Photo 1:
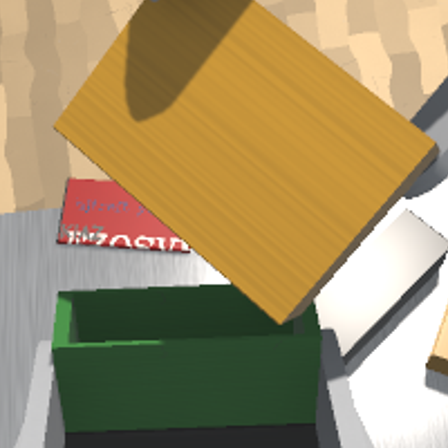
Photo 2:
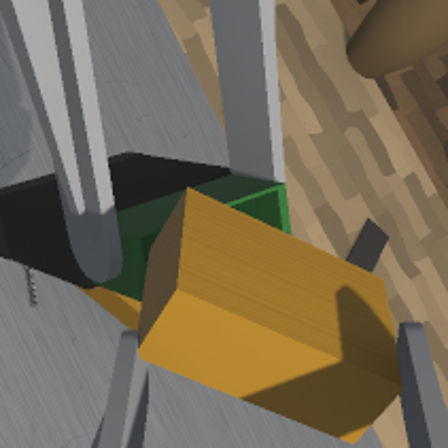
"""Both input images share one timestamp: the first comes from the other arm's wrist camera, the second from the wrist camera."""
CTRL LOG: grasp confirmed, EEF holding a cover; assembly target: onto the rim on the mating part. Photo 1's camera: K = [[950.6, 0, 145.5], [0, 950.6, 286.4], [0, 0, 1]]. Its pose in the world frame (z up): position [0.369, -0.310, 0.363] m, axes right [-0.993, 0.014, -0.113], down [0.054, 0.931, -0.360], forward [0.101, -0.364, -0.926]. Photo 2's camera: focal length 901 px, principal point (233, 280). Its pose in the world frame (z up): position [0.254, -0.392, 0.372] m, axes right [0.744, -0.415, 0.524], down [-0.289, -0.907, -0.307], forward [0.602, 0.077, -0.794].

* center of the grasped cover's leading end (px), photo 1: (178, 223)
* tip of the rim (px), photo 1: (184, 313)
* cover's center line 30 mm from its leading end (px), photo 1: (295, 75)
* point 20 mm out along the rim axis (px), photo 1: (180, 219)
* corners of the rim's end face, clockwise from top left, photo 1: (58, 291), (310, 280), (322, 336), (51, 347)
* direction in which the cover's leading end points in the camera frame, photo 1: [-0.60, 0.76, 0.26]
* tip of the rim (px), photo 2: (216, 239)
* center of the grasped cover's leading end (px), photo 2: (267, 263)
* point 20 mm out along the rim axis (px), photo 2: (273, 254)
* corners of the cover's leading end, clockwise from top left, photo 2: (187, 186), (383, 277), (339, 332), (149, 248)
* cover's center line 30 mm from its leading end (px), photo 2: (270, 355)
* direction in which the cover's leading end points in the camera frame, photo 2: [0.01, -0.60, 0.80]
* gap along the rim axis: 17 mm
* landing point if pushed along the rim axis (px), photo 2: (219, 250)
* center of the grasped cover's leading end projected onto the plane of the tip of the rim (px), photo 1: (182, 302)

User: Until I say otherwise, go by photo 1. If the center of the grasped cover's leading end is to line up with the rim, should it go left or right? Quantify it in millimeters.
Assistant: 0 mm

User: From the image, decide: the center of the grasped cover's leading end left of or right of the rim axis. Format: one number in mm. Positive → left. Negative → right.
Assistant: 0

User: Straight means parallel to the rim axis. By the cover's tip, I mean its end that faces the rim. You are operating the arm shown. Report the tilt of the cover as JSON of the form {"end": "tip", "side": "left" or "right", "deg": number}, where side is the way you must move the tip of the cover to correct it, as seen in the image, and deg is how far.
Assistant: {"end": "tip", "side": "right", "deg": 40}

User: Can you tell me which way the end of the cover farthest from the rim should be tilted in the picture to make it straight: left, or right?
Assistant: Left

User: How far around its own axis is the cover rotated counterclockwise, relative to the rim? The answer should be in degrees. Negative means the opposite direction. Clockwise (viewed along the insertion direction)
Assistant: -31

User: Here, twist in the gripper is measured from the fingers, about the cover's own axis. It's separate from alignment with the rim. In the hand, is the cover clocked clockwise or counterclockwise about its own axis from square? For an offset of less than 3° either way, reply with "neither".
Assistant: clockwise

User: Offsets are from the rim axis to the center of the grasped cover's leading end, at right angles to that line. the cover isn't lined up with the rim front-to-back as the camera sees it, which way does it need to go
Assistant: forward, toward the camera

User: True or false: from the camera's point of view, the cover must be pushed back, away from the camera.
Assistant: False

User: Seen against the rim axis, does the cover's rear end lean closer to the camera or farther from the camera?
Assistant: farther

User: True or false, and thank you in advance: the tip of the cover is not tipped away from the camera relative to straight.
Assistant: True

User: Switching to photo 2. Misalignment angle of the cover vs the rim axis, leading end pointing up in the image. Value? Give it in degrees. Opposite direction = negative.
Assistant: 34

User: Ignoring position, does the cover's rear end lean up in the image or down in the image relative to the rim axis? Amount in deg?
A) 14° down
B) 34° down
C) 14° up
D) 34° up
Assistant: B

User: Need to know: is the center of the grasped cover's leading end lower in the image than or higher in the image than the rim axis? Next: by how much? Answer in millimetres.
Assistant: lower, 2 mm
